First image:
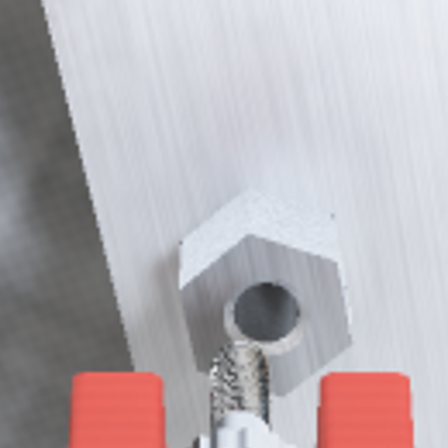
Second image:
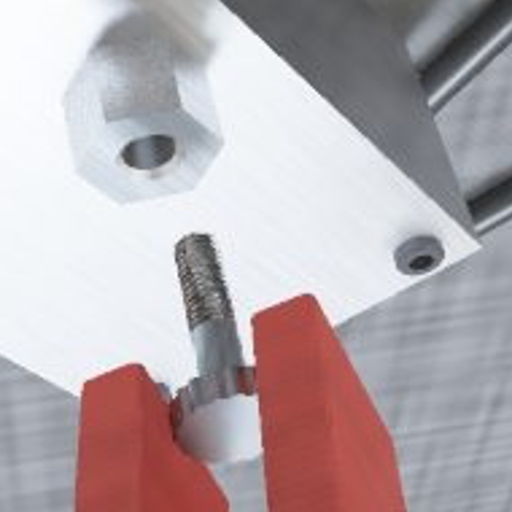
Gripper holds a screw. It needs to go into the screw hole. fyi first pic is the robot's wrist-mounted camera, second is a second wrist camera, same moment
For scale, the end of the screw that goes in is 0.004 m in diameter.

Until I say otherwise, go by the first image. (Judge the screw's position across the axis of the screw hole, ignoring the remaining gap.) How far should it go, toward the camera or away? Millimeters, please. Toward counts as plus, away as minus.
-1.1 mm

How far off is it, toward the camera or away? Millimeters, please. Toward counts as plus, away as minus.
+1.1 mm

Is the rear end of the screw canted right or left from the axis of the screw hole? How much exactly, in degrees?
0 degrees

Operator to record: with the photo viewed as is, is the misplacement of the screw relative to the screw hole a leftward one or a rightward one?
Leftward
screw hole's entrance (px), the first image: [266, 317]
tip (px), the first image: [240, 365]
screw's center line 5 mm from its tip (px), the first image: [240, 402]
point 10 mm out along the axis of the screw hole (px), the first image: [267, 380]
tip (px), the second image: [195, 244]
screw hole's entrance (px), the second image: [150, 158]
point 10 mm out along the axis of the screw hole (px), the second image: [171, 249]
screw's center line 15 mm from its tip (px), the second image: [227, 392]
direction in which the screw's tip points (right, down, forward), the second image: [-0.17, -0.74, 0.65]
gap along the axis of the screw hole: 9.8 mm
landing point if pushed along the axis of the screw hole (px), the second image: [174, 156]
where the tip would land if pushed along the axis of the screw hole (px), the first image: [240, 304]
